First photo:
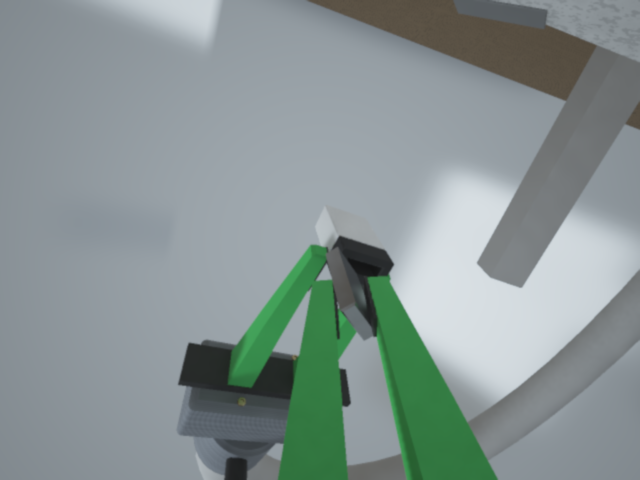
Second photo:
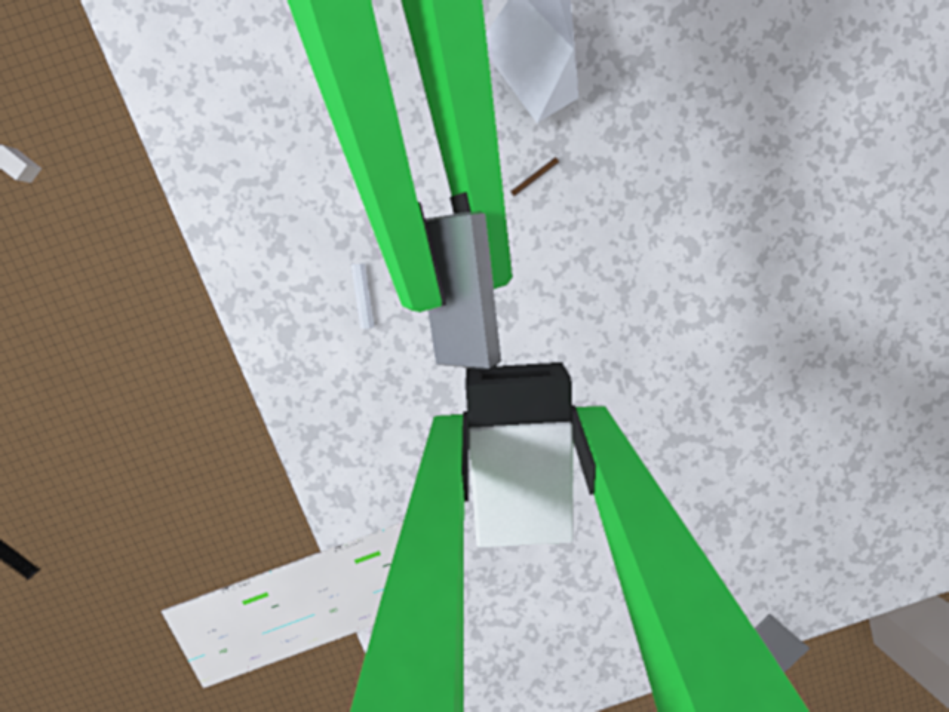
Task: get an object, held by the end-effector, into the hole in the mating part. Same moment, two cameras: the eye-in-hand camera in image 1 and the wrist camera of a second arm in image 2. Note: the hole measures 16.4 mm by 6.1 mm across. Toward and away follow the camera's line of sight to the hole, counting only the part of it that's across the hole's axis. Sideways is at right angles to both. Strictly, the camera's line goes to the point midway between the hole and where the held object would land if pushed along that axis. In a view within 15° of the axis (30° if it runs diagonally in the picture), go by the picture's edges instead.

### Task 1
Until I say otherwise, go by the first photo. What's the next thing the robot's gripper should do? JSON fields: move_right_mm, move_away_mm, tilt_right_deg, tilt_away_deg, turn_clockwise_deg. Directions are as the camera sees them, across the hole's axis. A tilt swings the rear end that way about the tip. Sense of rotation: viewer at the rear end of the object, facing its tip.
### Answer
{"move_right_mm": 7.0, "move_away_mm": 8.9, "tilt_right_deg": 2, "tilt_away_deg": 3, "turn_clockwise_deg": -35}
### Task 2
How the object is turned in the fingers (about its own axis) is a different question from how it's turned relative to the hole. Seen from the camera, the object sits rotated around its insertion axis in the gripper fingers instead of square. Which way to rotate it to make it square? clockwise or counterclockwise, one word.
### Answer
clockwise
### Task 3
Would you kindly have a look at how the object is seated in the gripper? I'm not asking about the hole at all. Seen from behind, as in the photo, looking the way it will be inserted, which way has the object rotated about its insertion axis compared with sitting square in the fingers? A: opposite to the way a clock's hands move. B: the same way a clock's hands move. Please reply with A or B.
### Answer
A
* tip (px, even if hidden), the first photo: [341, 263]
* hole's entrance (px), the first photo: [362, 269]
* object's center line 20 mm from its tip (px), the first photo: [350, 294]
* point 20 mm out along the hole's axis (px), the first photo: [377, 300]
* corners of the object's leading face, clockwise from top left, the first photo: [327, 253], [336, 248], [354, 273], [345, 278]
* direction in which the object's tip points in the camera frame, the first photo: [-0.11, -0.47, 0.88]
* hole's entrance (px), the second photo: [516, 373]
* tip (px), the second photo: [468, 365]
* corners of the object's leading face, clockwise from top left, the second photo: [439, 365], [450, 360], [498, 364], [488, 369]
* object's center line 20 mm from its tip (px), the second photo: [457, 282]
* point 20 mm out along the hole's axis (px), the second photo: [512, 289]
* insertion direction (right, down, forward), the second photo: [0.06, 0.96, 0.27]
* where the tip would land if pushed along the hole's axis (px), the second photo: [469, 374]
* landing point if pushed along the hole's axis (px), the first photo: [340, 260]
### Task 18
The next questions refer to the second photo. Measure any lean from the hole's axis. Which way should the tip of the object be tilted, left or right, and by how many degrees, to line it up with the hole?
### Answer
Left, 3 degrees
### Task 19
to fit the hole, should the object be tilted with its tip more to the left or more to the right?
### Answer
left
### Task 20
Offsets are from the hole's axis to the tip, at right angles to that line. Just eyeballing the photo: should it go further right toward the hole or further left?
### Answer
It should go further right.
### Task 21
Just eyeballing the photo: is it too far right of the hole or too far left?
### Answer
It's too far left.
